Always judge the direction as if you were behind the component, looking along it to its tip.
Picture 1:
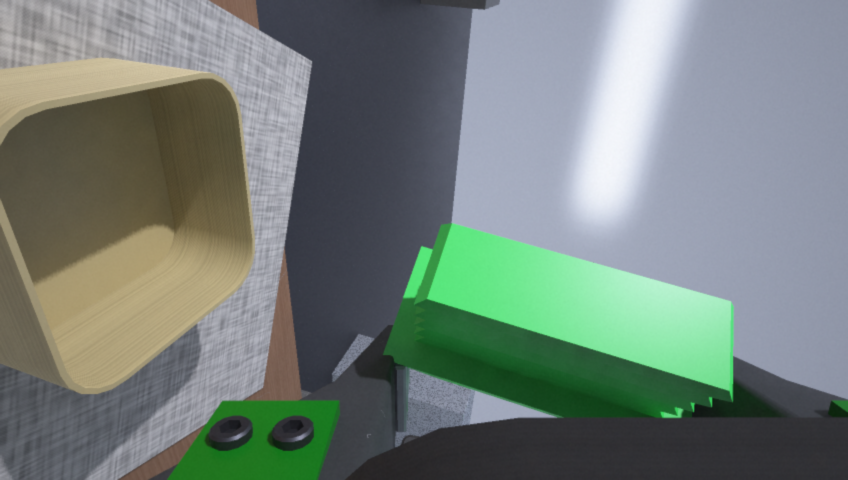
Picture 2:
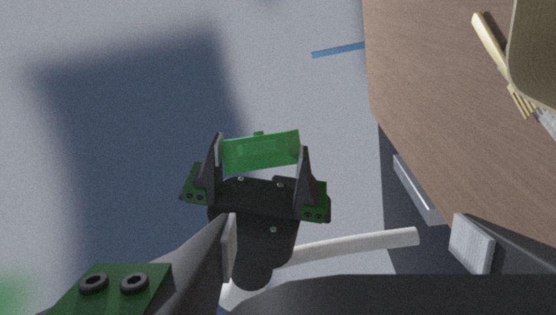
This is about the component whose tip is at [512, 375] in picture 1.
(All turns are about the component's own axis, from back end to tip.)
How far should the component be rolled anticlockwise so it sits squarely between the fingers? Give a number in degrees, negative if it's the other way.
18

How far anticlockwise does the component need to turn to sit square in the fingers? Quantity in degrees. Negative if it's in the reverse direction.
18
